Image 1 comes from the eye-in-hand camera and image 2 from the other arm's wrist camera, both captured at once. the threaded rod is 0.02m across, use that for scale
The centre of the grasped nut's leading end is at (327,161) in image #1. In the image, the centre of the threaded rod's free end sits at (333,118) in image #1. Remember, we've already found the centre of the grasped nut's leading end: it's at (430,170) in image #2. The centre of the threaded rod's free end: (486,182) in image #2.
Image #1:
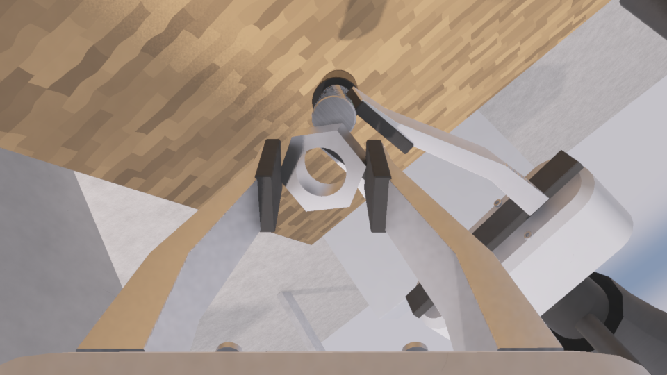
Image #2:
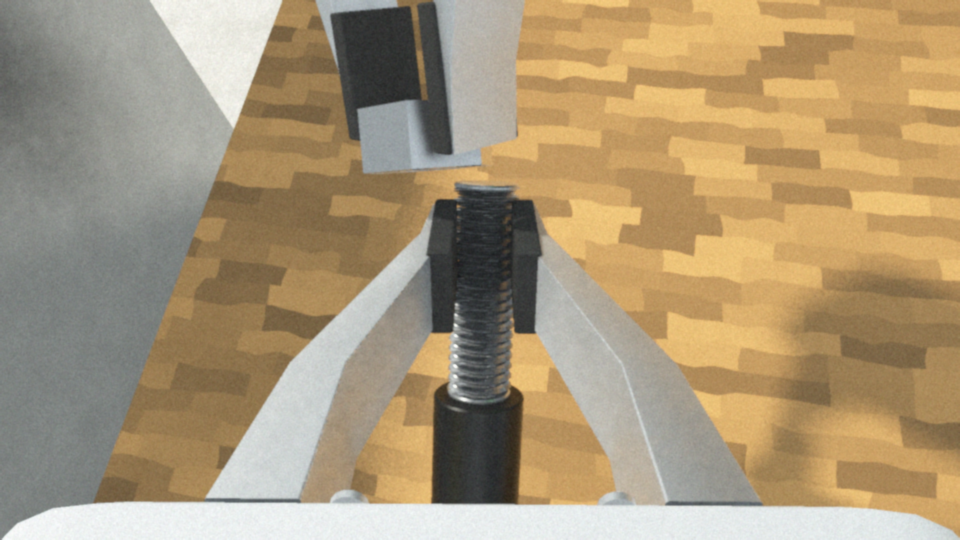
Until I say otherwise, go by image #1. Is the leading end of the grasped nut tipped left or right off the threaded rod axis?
right
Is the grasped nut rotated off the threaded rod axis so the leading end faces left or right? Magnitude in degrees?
right, 7.0°
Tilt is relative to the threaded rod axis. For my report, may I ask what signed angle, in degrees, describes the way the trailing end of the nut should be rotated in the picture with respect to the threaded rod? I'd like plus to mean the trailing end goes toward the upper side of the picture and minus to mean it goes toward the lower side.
+1.9°
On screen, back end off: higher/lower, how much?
Lower, 1.9°
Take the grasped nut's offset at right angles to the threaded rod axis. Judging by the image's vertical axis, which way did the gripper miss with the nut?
Down
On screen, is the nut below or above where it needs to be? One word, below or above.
below
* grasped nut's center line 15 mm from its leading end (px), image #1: (321,170)
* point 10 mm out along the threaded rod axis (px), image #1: (333,121)
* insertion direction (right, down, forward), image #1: [0.02, -0.28, 0.96]
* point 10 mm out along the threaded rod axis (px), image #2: (488,148)
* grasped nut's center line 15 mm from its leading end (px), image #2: (426,114)
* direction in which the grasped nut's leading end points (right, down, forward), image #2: [0.07, 0.99, 0.14]
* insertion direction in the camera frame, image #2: [-0.04, 0.98, 0.21]
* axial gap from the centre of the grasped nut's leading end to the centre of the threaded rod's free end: 4 mm
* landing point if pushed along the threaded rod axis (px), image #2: (430,183)
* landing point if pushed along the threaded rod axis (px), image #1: (327,159)
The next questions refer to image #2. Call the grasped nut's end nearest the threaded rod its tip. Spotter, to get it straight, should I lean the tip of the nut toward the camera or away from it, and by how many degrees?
Away from the camera, 4.2°
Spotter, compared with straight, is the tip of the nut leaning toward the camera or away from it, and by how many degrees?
Toward the camera, 4.2°
